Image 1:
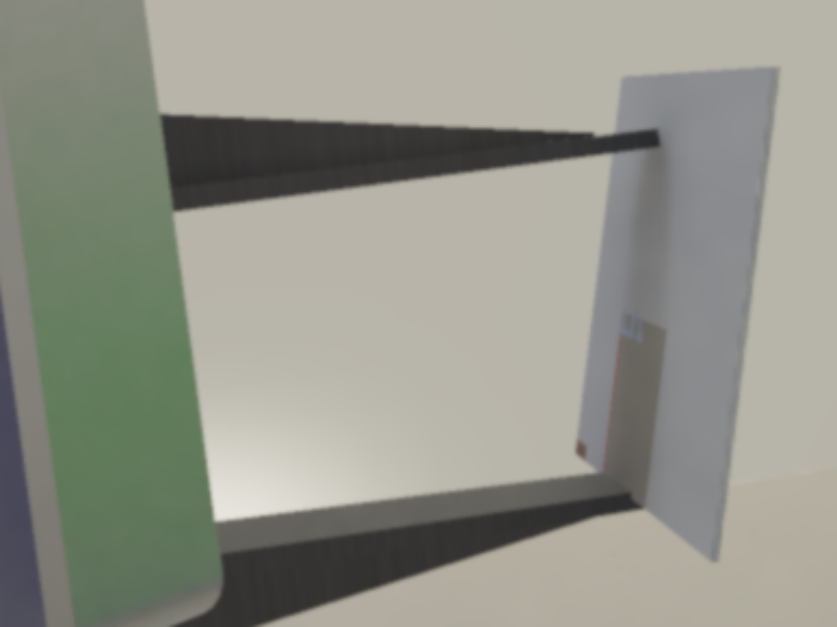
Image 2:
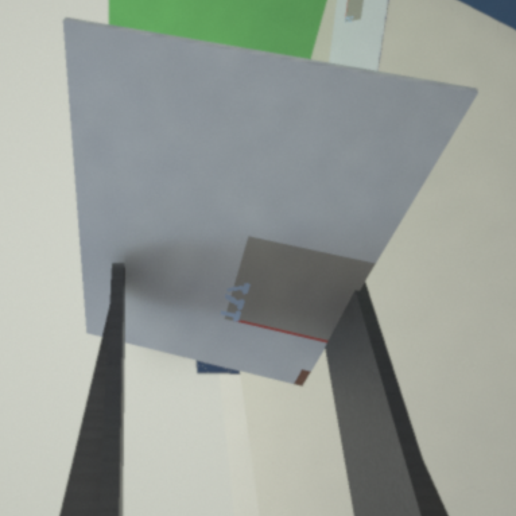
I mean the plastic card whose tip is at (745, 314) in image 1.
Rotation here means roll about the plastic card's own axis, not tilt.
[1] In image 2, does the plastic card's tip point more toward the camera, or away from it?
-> toward
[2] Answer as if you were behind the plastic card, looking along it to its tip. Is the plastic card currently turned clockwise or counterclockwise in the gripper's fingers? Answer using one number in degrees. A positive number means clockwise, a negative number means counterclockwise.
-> -14
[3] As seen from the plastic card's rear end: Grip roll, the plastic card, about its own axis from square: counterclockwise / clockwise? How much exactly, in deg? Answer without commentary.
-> 14° counterclockwise
